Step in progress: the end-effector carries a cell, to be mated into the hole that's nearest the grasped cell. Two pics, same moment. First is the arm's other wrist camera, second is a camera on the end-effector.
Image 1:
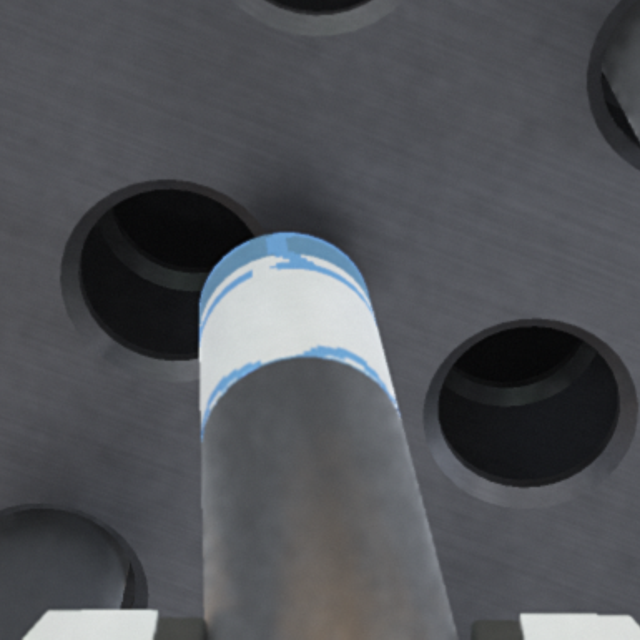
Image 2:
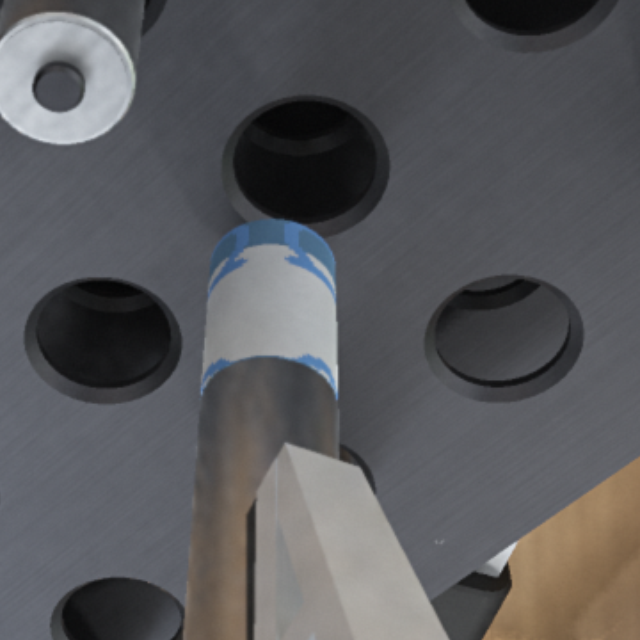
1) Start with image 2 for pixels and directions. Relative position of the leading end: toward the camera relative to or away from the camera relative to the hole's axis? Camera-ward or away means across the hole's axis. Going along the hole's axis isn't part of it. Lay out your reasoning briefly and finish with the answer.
Image 2: leading end at (272, 265), hole at (305, 169)
Image 1: leading end at (284, 309), hole at (170, 283)
Let g be the gap along the axis, d the offset away from image 2's camera, and s the offset to the right in image 2
s ≈ -3.1 mm
In image 2 it looks 7.9 mm out along the axis: 0.52 g + 0.86 d + 0.02 s = 7.9
In image 1 it looks -0.1 mm out along the axis: 0.42 g - 0.59 d - 0.69 s = -0.1
Solving: g = 4.1 mm, d = 6.7 mm
Answer: Away
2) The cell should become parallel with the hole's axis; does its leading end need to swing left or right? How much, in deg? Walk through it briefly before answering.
Leading end at (272, 265)
20 mm back along its center line: (268, 435)
If it were straight, that would be at (276, 417)
The difference has a component of 9.6 px left
At about 13.48 px/mm, that's 9.6 / 13.48 = 0.7 mm
Its tail end leans asin(0.7 / 20) = 2° that way, so its leading end points right
Answer: 2 deg left
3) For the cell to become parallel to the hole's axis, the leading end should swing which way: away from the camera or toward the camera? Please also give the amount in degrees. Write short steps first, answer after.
If it were straight, the cell would be seen about 34° from end-on
It's seen about 39° from end-on
Its tail end leans 39 - 34 = 5° away from the camera, so its leading end points toward the camera
Answer: 5 deg away
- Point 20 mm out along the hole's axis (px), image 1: (131, 439)
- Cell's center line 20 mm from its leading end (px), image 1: (307, 476)
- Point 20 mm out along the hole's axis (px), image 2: (314, 308)
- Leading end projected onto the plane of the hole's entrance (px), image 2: (271, 238)
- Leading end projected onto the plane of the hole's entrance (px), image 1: (286, 281)
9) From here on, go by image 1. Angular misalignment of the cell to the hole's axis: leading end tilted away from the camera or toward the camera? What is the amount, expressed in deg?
1 deg away
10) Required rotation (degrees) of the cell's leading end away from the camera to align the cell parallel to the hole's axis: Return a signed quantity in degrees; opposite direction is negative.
-1
